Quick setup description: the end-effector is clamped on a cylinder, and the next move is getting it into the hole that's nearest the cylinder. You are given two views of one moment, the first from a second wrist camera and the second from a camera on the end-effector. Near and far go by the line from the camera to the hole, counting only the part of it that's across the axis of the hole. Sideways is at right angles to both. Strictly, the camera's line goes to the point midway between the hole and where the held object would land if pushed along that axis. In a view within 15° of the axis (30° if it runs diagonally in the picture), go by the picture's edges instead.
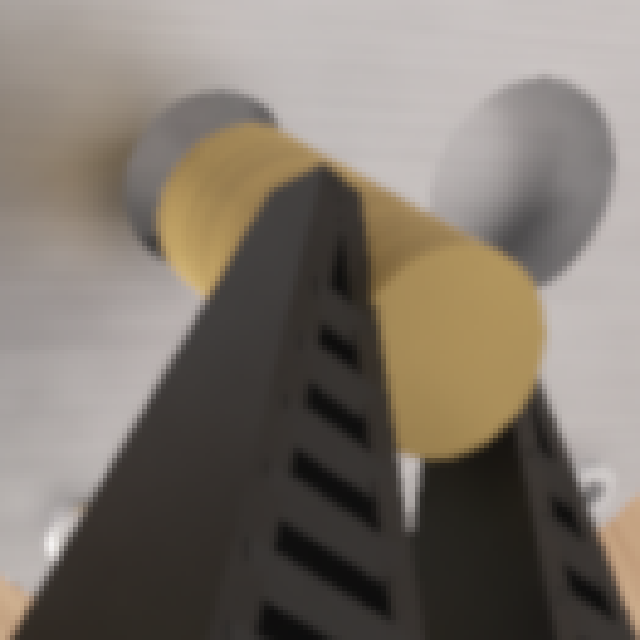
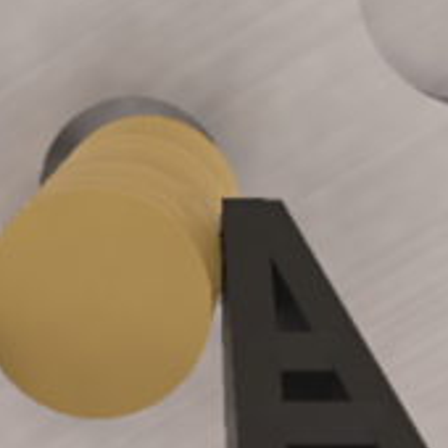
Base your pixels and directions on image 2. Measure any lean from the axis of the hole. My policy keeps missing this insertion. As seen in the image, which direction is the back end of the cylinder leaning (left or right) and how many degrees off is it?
Left, 7 degrees
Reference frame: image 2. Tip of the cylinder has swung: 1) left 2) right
2
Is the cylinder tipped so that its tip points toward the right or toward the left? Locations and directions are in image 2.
Its tip points toward the right.
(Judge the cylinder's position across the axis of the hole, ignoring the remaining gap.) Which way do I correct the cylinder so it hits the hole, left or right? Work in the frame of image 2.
left
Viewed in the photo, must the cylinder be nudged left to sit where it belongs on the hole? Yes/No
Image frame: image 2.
Yes
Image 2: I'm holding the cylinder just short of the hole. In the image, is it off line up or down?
down
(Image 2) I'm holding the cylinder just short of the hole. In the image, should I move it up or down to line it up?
up
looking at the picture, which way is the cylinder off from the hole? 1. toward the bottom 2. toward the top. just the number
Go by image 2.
1
